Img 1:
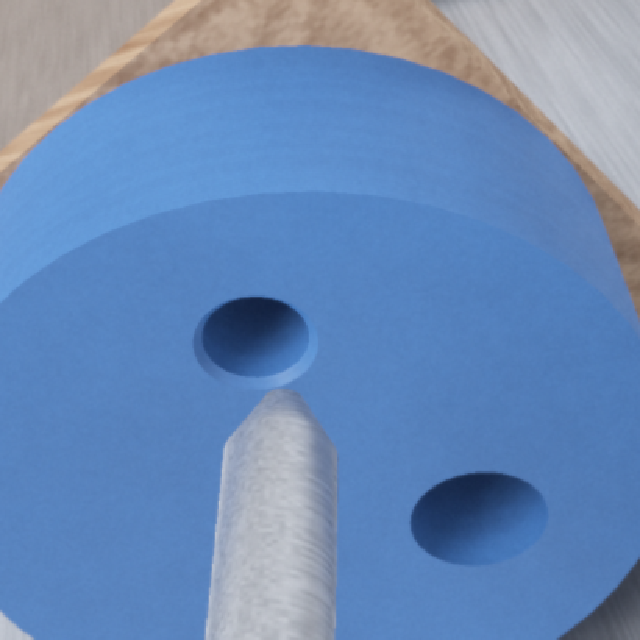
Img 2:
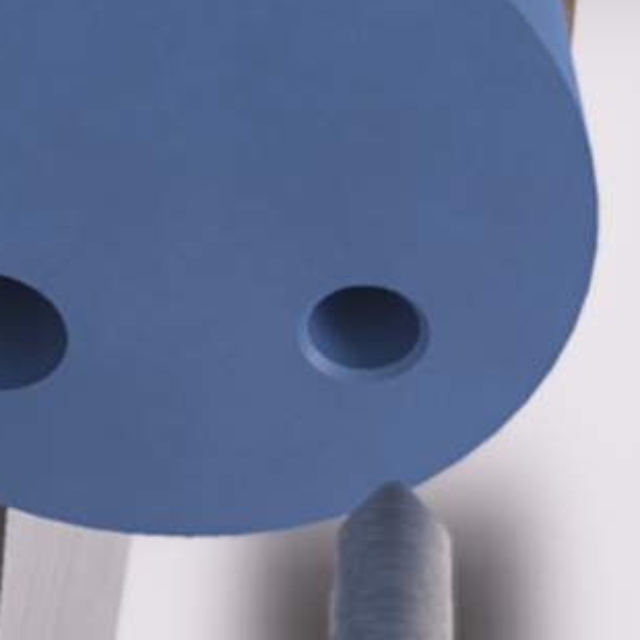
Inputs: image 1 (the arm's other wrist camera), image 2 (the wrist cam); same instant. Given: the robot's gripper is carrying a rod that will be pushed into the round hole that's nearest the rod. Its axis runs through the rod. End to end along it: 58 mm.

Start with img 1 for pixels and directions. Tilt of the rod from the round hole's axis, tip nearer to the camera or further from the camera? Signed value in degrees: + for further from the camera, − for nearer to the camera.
-6
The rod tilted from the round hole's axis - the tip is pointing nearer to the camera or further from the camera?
Nearer
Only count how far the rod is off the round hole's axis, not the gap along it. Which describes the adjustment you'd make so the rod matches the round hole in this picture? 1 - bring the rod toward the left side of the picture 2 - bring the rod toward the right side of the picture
1
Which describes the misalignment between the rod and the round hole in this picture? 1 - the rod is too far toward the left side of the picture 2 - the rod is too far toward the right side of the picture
2
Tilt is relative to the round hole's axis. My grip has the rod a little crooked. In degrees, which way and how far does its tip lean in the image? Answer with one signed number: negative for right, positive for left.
-4°
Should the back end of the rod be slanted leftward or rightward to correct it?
It should be slanted rightward.
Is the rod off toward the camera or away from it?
toward
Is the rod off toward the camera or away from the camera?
toward the camera
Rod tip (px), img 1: [284, 401]
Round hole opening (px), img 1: [255, 343]
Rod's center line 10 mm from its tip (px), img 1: [278, 504]
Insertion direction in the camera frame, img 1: [0.00, -0.52, 0.85]
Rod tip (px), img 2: [394, 497]
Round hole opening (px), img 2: [363, 334]
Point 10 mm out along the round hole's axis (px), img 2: [362, 418]
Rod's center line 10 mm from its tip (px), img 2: [391, 588]
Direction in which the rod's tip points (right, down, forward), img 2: [0.03, -0.41, 0.91]
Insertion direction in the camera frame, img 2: [0.00, -0.52, 0.85]
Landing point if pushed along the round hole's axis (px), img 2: [393, 380]
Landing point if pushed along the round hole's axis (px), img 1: [280, 296]
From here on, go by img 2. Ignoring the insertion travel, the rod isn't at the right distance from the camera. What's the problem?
It's too far from the camera.
